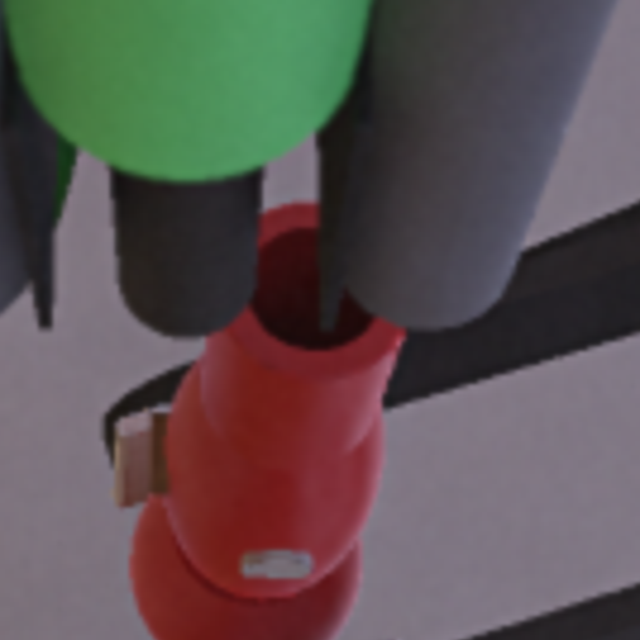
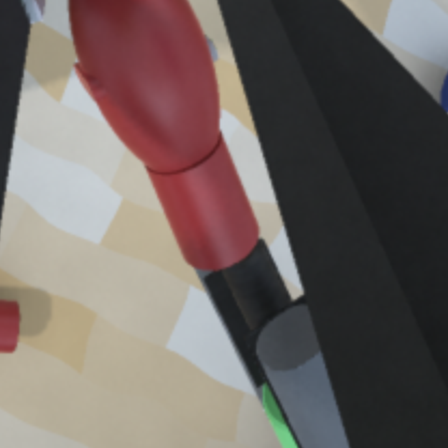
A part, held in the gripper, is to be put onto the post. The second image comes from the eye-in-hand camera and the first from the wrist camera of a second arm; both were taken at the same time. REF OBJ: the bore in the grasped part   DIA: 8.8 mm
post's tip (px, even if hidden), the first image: [186, 278]
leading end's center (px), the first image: [314, 288]
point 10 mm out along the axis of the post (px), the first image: [186, 335]
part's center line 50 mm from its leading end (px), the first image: [254, 528]
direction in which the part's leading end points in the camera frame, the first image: [0.05, -0.37, -0.93]
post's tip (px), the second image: [237, 248]
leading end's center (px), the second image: [220, 240]
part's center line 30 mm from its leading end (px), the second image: [152, 74]
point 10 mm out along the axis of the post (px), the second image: [215, 201]
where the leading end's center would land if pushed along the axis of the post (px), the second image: [244, 289]
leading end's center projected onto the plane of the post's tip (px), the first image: [323, 228]
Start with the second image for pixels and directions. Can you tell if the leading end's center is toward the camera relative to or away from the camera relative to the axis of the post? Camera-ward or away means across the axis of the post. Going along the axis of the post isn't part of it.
toward
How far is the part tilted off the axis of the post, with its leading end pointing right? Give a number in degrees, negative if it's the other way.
-2.9
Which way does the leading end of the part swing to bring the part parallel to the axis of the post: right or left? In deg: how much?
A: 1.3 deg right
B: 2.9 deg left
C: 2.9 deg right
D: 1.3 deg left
C
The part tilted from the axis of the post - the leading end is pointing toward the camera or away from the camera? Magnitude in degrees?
toward, 3.2 deg
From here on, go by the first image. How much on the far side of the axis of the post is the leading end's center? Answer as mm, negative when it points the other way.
4
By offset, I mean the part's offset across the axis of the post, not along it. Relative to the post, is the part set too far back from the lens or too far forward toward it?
Too far back from the lens, 4 mm.
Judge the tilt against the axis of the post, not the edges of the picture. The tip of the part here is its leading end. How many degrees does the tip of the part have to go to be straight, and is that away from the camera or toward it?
3.6°, toward the camera
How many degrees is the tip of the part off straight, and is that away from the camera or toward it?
3.6°, away from the camera
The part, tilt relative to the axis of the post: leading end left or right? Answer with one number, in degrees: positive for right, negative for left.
2.4
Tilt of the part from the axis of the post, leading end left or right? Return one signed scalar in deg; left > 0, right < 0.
-2.4
